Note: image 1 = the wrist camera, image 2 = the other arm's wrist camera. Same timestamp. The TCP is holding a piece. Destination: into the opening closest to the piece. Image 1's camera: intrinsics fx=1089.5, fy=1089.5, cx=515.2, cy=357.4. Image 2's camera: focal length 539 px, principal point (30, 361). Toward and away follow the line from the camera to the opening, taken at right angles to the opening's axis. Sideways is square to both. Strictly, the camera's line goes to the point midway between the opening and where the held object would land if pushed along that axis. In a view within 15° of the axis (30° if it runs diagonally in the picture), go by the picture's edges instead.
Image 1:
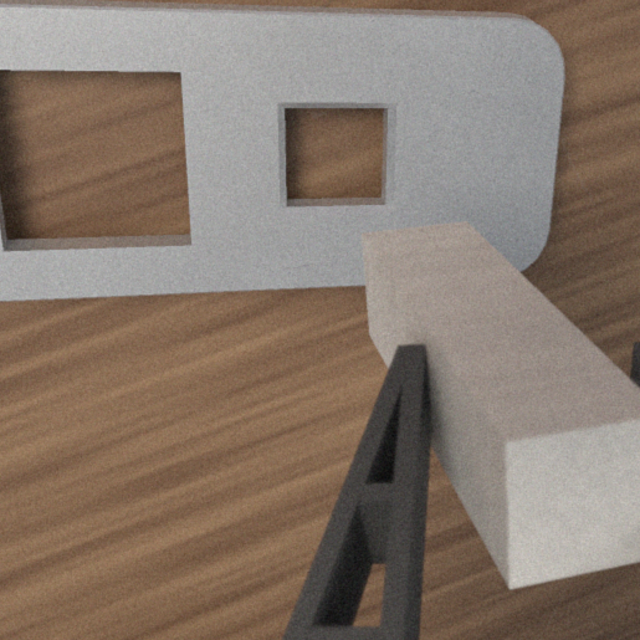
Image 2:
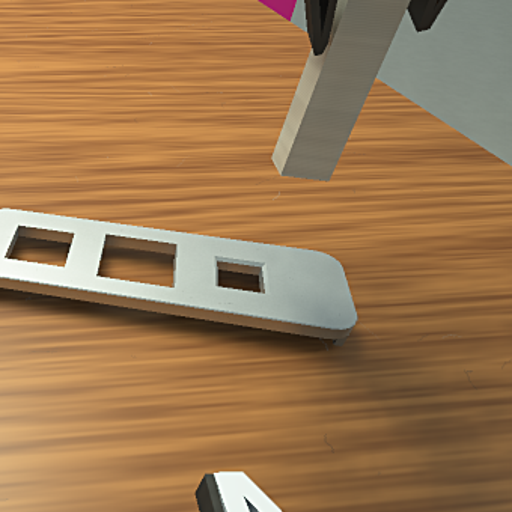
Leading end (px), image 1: (418, 278)
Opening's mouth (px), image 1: (337, 160)
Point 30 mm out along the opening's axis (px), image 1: (367, 223)
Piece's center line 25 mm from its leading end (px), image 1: (467, 344)
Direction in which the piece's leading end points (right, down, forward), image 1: [-0.31, -0.38, 0.87]
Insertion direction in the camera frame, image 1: [-0.28, -0.46, 0.84]
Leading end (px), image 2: (299, 169)
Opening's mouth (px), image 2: (241, 274)
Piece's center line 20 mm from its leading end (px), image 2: (326, 103)
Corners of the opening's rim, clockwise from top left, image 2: (217, 258), (262, 264), (266, 291), (218, 284)
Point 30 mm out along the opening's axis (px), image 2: (267, 204)
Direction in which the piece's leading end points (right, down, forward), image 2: [-0.07, 0.75, 0.66]
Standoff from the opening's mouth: 44.6 mm
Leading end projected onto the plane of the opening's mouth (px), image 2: (254, 280)
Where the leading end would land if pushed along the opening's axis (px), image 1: (364, 175)
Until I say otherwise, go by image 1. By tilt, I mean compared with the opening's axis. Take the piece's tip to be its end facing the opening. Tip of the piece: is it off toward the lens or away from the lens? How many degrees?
Away from the lens, 4°
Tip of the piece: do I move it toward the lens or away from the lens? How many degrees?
Toward the lens, 4°
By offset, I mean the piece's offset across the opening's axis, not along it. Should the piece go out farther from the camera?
No
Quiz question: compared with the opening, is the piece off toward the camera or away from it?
Away from it
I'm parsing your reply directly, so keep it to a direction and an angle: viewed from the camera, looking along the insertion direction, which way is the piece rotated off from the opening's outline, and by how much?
counterclockwise 4°
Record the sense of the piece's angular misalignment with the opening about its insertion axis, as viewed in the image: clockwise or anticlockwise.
anticlockwise
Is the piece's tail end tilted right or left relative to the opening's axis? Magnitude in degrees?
4 degrees right
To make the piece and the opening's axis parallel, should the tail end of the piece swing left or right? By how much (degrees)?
4 degrees left
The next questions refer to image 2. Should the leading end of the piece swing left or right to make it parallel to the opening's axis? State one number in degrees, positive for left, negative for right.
0
